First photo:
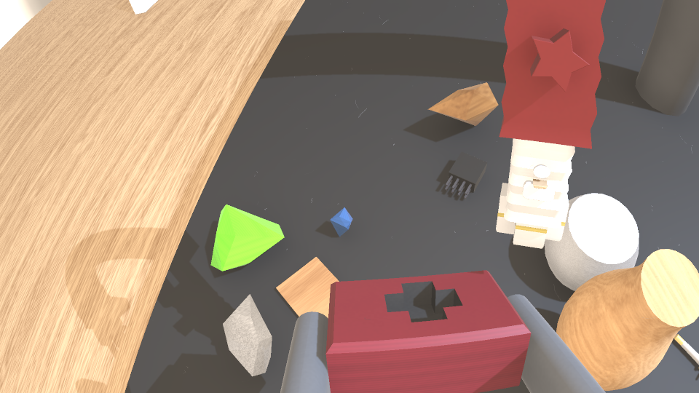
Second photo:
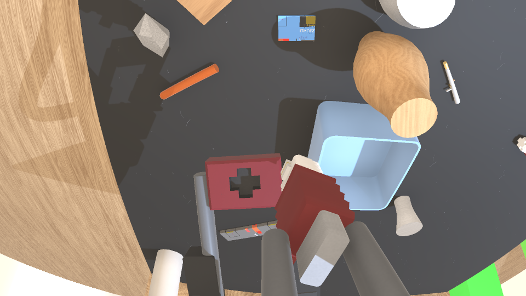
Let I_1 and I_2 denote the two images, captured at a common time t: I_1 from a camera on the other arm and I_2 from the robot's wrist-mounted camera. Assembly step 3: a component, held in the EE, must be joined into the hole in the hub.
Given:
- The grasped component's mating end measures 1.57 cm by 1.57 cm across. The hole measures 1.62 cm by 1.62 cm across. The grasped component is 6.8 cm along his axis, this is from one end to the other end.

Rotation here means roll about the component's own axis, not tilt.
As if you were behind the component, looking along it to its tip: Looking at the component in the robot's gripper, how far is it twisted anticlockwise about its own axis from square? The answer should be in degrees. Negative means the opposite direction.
-25
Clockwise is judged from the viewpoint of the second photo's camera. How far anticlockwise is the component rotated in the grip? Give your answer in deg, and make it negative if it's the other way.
-25
